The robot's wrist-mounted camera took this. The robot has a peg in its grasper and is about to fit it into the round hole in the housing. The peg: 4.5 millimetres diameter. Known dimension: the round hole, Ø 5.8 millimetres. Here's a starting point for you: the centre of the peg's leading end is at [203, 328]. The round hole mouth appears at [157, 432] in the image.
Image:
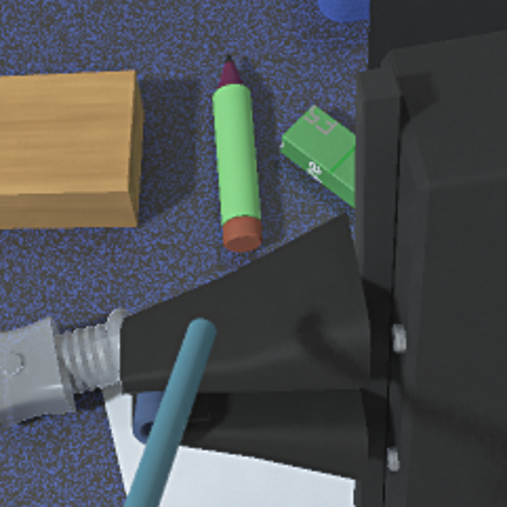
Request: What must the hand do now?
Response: Swing the peg's rear end 8° right and 7° away from the camera, pivoting on its tip. Move the peg 6 mm left and 36 mm away from the camera. Then push it straight in.

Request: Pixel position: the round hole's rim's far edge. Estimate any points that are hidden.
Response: [156, 441]

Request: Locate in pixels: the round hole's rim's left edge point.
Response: [142, 430]

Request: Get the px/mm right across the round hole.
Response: 5.1

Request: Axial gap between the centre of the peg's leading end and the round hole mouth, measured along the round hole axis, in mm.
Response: 7 mm

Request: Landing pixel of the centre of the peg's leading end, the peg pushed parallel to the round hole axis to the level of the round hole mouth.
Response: [206, 300]

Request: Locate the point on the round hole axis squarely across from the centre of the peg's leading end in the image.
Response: [153, 458]

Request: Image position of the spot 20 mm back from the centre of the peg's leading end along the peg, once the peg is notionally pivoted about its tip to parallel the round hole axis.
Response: [193, 423]
